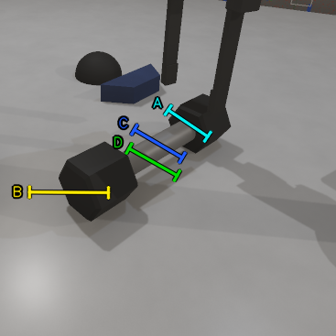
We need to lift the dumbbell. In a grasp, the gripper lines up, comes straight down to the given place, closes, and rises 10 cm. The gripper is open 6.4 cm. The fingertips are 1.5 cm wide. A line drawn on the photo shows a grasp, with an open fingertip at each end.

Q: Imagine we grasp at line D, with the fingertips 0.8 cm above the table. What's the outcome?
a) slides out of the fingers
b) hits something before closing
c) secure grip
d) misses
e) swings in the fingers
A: c
